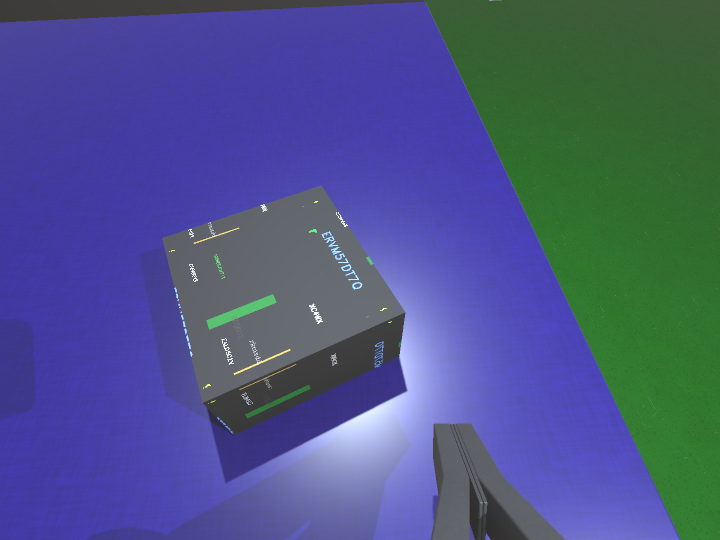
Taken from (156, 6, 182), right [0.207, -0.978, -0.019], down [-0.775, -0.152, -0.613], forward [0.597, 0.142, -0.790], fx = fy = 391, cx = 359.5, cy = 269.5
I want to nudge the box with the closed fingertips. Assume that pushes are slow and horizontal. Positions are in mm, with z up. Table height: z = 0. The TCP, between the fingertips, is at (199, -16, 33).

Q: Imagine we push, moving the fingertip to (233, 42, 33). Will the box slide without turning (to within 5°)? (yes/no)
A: yes
